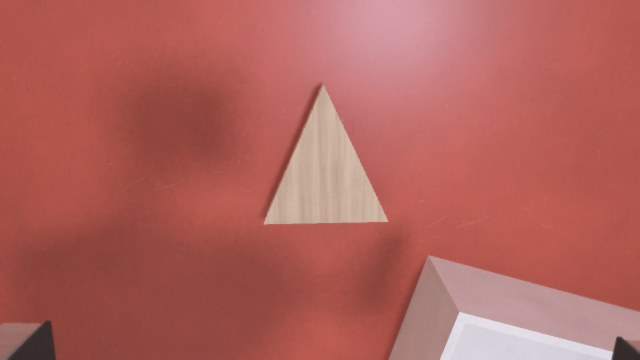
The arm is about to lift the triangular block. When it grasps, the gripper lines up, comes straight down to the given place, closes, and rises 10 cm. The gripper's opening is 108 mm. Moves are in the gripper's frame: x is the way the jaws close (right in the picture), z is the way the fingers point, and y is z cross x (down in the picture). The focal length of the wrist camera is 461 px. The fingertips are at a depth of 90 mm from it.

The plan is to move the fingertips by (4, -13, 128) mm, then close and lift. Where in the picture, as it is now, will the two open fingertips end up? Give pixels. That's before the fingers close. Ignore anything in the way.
(215, 147) and (453, 155)

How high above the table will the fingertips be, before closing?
14 mm

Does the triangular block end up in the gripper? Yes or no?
Yes

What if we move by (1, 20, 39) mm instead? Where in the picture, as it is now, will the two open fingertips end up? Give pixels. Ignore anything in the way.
(140, 323) and (517, 334)

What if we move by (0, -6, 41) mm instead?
(134, 233) and (524, 245)

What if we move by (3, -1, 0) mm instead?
(70, 339) and (627, 354)
